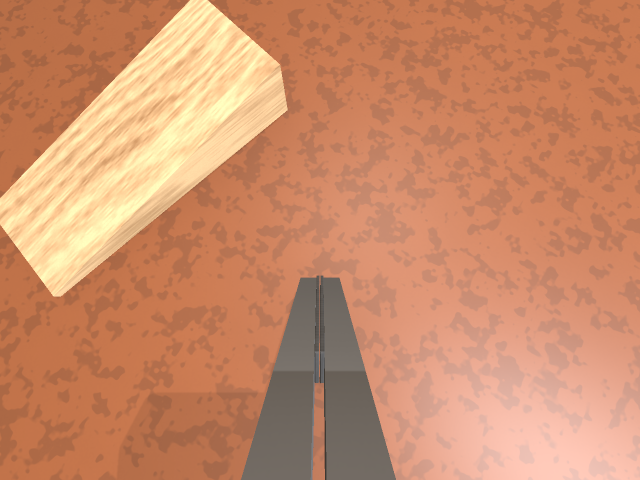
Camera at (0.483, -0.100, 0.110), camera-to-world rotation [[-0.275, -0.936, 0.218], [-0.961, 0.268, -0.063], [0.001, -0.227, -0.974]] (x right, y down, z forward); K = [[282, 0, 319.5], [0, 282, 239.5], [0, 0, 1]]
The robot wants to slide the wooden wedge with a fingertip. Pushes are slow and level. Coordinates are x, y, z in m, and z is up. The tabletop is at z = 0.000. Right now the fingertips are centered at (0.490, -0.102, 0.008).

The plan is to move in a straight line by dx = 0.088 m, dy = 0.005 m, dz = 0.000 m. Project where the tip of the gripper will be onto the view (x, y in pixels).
(252, 88)

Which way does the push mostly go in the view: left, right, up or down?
up

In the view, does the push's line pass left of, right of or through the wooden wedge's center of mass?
Right of it

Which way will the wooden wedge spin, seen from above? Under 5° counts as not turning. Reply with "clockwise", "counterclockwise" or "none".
counterclockwise

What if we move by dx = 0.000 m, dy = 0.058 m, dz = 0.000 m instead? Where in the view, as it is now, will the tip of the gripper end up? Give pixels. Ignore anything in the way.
(158, 334)

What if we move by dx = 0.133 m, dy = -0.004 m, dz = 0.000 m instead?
(249, 4)
